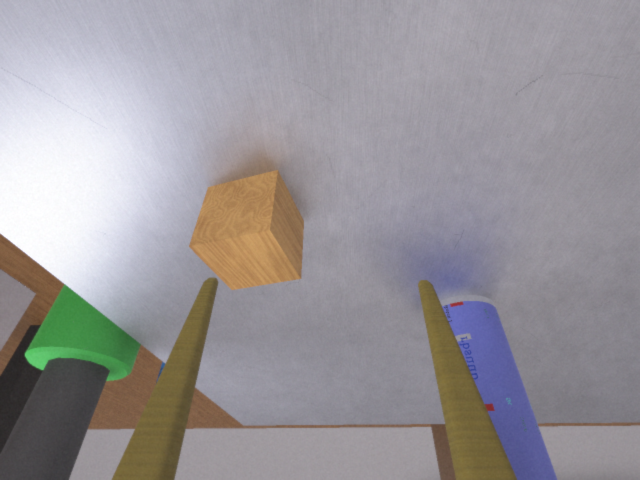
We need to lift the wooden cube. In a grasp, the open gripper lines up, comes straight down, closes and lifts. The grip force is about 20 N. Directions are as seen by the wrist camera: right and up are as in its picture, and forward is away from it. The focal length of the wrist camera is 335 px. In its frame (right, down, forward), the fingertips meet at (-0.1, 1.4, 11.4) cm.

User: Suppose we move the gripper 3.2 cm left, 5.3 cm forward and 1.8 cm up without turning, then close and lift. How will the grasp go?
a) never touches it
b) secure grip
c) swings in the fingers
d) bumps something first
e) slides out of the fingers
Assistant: b
